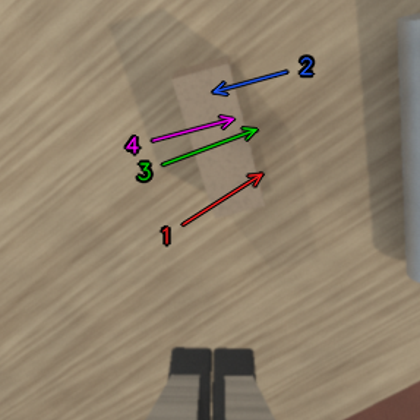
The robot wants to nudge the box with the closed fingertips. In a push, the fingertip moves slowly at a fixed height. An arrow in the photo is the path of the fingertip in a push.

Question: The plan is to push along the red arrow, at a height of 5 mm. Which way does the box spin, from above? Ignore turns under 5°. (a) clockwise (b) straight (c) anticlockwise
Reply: c
